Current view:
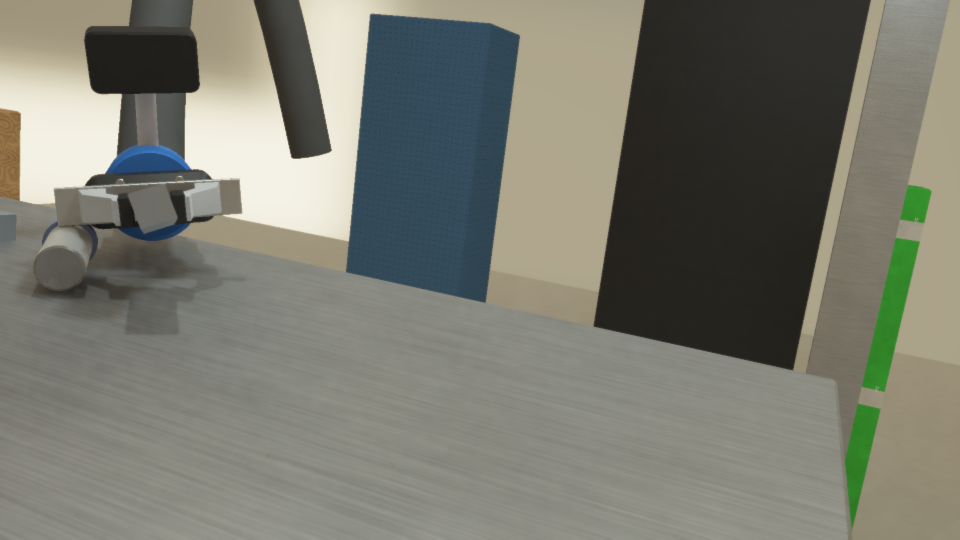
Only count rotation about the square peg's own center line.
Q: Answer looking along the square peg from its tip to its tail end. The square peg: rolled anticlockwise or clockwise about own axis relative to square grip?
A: anticlockwise
